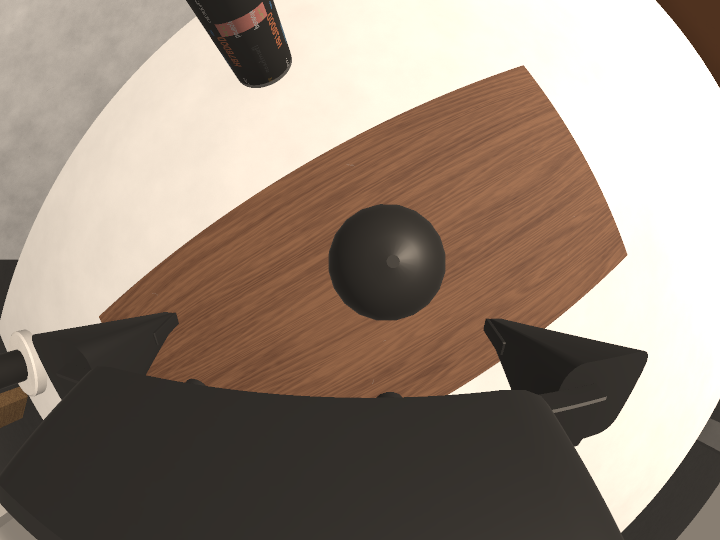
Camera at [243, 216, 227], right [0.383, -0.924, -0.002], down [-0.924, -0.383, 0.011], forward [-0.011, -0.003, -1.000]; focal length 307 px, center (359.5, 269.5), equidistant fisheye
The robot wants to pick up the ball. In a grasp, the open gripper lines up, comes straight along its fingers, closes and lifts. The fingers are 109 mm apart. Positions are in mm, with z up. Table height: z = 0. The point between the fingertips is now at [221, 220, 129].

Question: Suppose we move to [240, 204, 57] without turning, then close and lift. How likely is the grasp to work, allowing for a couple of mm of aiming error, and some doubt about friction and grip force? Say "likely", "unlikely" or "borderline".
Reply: borderline

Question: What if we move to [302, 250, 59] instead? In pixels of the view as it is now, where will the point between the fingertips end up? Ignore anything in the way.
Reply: [344, 149]

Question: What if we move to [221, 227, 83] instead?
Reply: [320, 301]

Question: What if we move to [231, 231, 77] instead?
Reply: [321, 276]

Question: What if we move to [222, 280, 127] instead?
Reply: [178, 252]
